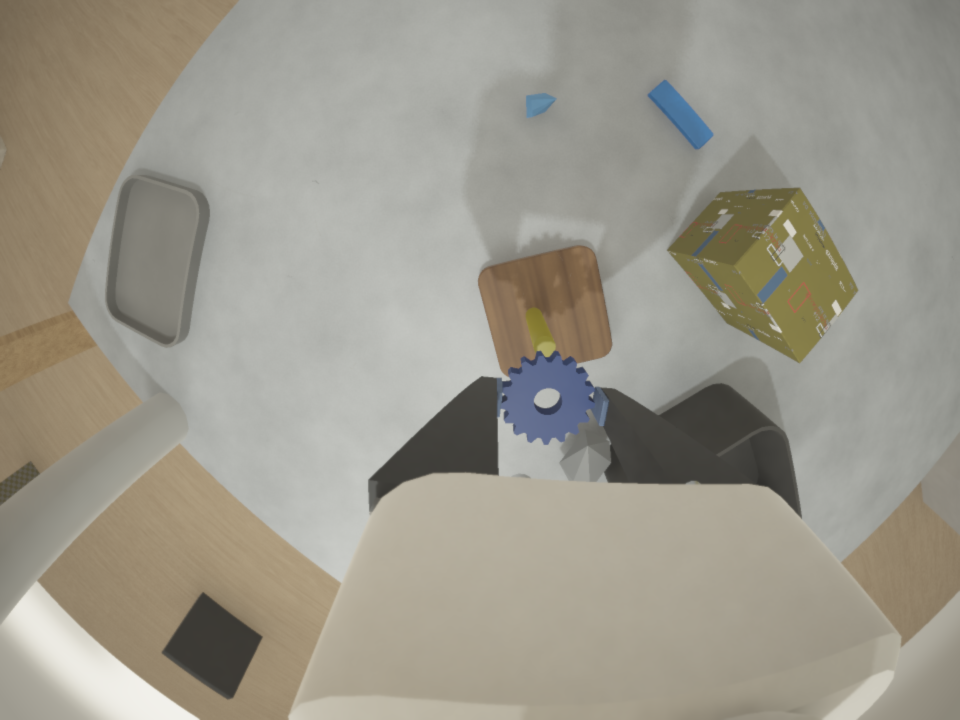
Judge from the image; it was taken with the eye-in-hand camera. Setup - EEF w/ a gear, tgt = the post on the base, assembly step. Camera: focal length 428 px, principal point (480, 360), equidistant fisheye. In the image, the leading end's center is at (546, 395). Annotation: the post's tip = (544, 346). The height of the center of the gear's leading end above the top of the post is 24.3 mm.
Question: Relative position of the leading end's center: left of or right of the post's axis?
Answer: Left

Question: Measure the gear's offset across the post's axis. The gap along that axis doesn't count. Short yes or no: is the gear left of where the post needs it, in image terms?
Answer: Yes

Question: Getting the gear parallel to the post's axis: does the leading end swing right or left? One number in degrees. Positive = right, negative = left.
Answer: 1

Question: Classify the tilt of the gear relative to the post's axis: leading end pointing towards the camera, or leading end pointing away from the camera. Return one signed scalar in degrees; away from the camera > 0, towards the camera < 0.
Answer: 2

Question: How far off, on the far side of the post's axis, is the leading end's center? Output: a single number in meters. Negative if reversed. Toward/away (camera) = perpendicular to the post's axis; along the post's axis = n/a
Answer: 0.0112

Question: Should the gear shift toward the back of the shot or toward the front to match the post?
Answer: Toward the front
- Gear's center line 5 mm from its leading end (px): (547, 399)
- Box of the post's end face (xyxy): [533, 336, 555, 357]
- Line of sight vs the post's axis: 18°
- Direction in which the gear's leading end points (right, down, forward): [0.03, -0.28, 0.96]
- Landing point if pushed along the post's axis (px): (540, 373)
